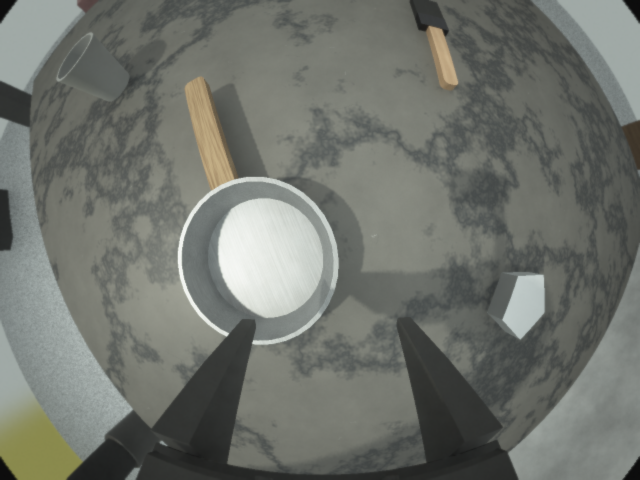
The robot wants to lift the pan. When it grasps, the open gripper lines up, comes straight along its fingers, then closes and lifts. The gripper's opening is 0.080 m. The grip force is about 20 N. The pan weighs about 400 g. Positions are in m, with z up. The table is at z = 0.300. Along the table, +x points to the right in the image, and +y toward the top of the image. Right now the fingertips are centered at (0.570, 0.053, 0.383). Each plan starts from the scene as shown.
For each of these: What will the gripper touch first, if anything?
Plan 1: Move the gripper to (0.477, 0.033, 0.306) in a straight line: The pan
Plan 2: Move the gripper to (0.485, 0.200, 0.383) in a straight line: Nothing
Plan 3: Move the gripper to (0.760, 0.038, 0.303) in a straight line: The pentagonal solid steel block
